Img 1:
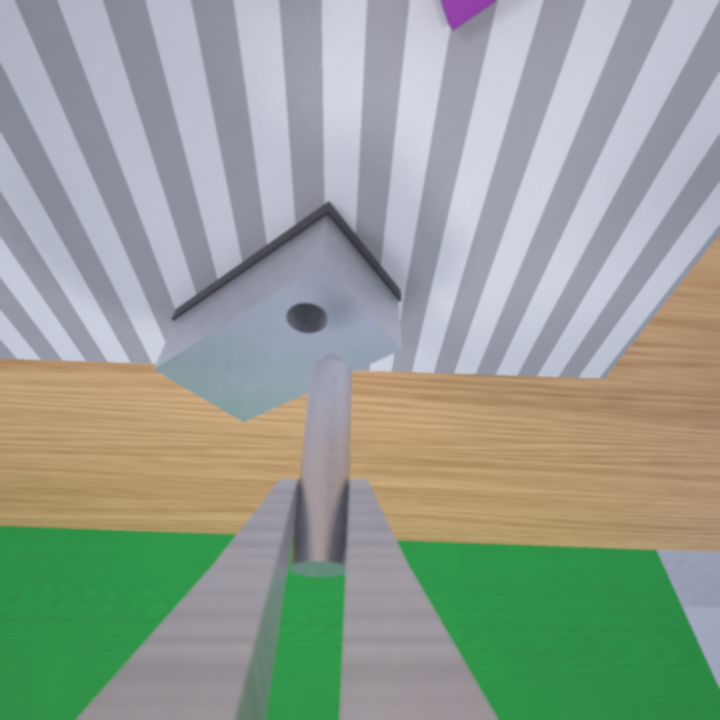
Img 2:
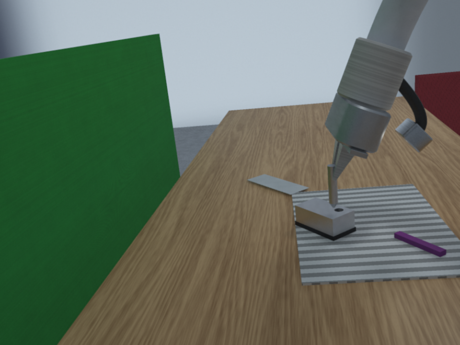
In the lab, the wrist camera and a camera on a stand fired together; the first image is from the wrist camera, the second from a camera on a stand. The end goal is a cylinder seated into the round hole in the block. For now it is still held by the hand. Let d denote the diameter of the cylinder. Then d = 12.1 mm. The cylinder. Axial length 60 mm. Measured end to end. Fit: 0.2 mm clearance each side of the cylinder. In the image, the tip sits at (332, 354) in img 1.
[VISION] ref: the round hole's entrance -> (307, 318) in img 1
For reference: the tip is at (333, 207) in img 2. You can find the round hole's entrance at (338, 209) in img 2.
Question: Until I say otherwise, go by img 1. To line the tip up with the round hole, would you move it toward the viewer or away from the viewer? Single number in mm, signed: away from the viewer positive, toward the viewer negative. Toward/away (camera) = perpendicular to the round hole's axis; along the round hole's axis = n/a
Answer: -7
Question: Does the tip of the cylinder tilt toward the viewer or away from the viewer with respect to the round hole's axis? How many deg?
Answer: 0°
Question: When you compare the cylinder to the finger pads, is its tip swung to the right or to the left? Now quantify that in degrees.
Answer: 0°
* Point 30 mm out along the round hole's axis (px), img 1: (297, 399)
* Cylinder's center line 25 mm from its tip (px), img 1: (328, 425)
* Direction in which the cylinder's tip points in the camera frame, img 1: [0.00, -0.75, 0.66]
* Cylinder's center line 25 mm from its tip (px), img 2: (332, 190)
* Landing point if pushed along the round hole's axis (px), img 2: (333, 212)
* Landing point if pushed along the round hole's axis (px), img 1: (333, 337)
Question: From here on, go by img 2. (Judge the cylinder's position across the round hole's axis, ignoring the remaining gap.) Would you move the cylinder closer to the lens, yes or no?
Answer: No
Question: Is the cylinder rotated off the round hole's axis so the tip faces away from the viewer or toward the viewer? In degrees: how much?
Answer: 0°
